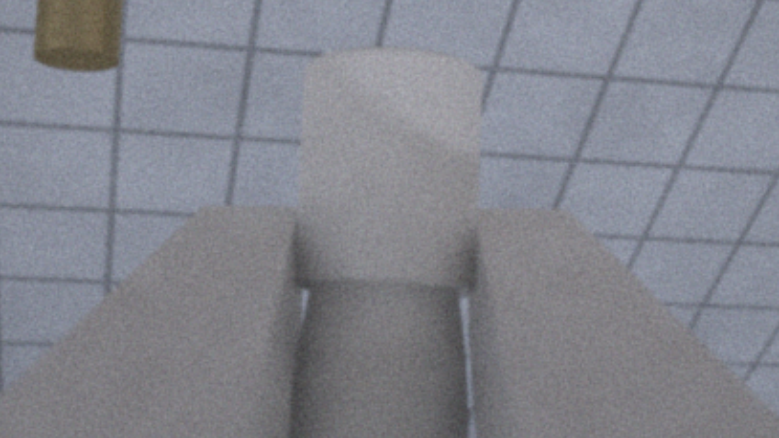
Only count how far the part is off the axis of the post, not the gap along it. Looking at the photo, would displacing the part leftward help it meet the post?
Yes

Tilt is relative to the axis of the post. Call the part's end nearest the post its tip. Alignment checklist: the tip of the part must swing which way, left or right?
left

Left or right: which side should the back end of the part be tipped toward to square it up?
Right
